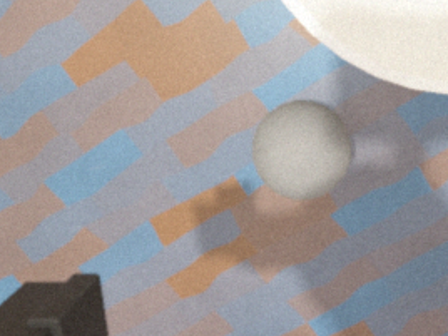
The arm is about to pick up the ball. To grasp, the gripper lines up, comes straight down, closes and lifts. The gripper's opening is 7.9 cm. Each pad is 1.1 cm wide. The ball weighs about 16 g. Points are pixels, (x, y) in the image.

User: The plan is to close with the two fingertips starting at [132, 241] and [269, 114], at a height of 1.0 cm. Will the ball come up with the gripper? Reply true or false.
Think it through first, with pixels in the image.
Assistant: Way in: a finger hits the ball at [275, 138].
Answer: false
